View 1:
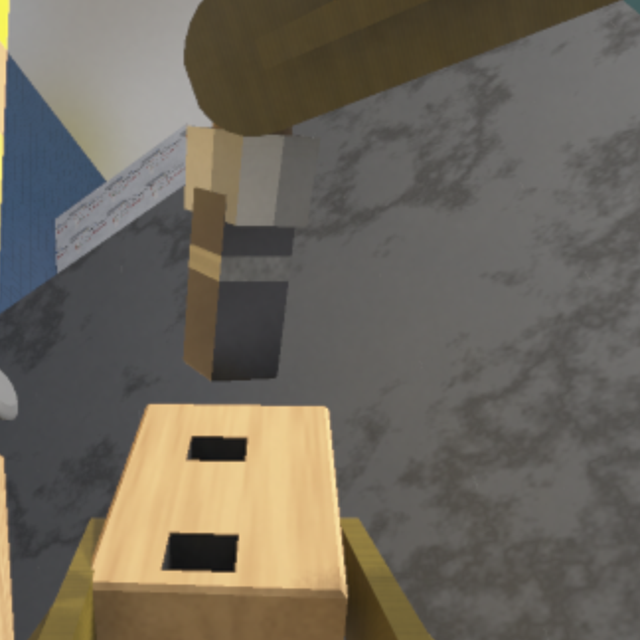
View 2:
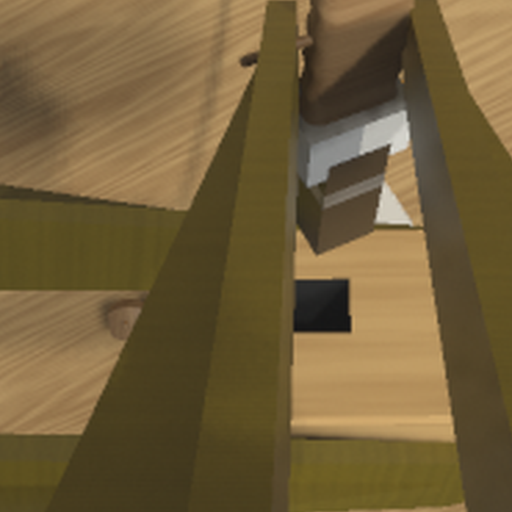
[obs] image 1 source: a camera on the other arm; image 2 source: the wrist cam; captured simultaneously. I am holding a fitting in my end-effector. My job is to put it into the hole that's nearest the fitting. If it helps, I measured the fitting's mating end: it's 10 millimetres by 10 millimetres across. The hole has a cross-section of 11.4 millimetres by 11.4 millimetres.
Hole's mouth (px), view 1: (201, 551)
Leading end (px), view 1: (229, 370)
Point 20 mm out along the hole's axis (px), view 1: (198, 434)
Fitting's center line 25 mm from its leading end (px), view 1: (246, 176)
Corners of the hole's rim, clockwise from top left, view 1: (169, 532), (239, 534), (235, 572), (160, 570)
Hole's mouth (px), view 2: (317, 305)
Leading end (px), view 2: (329, 221)
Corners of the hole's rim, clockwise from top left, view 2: (285, 279), (349, 278), (351, 333), (284, 334)
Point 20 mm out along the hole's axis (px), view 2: (316, 234)
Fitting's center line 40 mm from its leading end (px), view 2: (355, 49)
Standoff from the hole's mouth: 28.9 mm
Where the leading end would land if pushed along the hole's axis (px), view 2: (329, 326)
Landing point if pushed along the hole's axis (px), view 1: (228, 545)

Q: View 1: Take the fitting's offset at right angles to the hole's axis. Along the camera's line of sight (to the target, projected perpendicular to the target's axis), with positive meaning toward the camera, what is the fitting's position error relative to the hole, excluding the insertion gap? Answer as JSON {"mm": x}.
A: {"mm": -1.7}

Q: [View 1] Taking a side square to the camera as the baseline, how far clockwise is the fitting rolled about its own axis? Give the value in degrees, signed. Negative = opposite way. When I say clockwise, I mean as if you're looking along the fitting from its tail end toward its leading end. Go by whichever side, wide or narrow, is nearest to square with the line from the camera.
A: -26.4

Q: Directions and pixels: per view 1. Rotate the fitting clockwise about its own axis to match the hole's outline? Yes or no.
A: Yes

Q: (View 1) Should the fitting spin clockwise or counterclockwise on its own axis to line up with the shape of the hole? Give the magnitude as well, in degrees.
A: Clockwise, 28.0 degrees

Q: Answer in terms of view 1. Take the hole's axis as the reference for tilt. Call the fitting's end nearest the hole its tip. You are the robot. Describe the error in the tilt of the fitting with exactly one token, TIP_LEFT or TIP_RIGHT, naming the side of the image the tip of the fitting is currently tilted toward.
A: TIP_LEFT

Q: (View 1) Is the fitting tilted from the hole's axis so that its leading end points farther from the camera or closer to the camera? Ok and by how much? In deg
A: Closer, 4.7 degrees

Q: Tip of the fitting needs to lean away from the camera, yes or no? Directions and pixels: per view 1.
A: Yes

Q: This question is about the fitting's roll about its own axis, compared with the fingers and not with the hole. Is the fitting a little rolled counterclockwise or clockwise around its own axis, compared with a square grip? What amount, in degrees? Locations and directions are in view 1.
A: Counterclockwise, 27.8 degrees

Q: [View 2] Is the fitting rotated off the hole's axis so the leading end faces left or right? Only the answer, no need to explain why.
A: Left

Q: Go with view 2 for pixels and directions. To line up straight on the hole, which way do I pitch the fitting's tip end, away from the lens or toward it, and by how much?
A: Toward the lens, 4.8°

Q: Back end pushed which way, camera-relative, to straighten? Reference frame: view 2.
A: Away from the camera.
